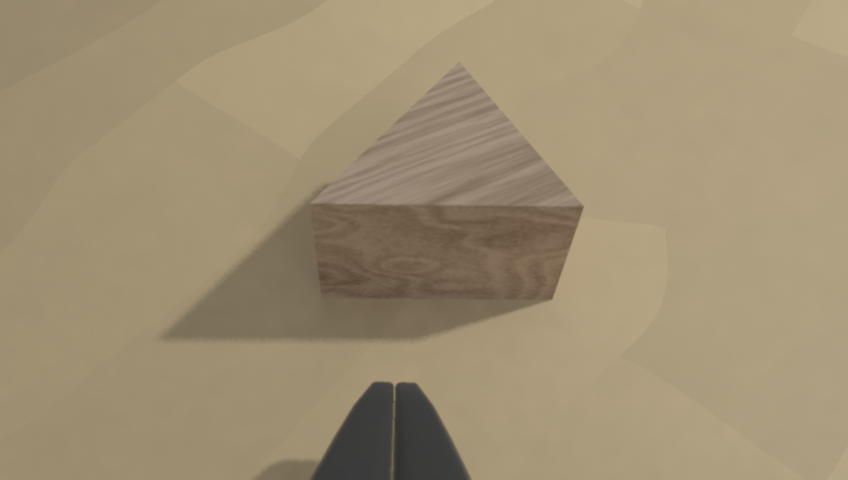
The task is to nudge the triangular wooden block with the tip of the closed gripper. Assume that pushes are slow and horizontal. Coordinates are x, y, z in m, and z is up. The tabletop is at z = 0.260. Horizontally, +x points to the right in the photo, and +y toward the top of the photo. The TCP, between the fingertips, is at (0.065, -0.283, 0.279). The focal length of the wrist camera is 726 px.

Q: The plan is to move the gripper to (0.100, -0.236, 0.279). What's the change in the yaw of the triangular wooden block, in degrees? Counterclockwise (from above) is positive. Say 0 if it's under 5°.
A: 22

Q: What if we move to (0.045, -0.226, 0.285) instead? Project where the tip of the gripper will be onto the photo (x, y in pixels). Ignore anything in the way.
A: (323, 177)

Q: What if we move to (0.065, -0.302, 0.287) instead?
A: (392, 473)

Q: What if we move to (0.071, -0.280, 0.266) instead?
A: (420, 412)

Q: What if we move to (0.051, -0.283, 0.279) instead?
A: (329, 399)

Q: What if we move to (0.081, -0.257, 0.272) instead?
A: (463, 311)

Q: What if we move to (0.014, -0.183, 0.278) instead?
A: (229, 81)
